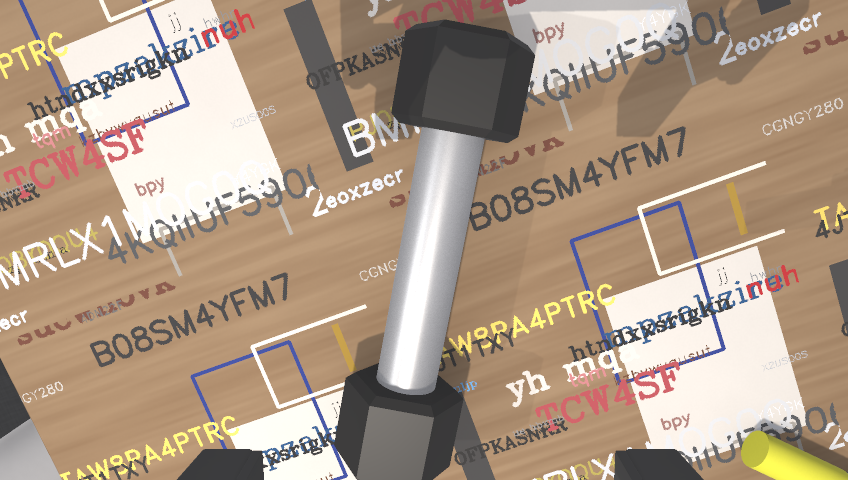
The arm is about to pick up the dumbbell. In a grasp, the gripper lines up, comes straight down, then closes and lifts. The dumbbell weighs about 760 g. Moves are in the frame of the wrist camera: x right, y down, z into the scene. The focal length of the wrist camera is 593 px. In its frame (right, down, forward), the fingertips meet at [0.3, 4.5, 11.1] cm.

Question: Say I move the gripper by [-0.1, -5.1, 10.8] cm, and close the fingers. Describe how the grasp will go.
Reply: It slips out of the fingers as they lift.
